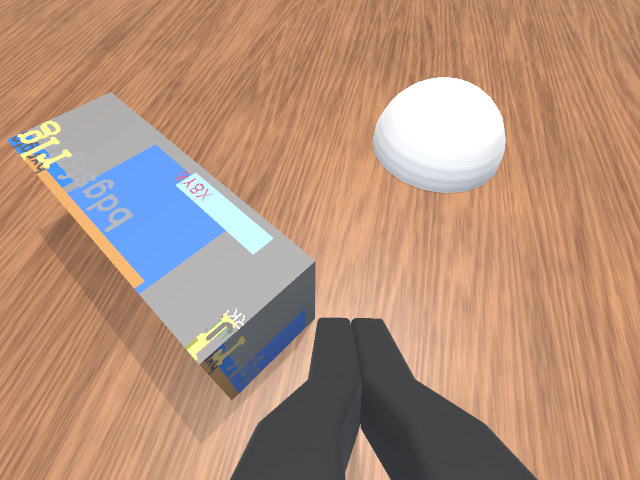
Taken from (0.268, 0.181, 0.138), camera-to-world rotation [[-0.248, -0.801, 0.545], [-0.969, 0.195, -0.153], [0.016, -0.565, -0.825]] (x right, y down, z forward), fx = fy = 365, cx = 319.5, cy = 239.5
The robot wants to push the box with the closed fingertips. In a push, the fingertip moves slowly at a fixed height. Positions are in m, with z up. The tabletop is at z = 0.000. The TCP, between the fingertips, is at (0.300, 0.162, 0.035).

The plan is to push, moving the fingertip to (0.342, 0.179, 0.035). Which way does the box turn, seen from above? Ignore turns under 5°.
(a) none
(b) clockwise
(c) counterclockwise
c
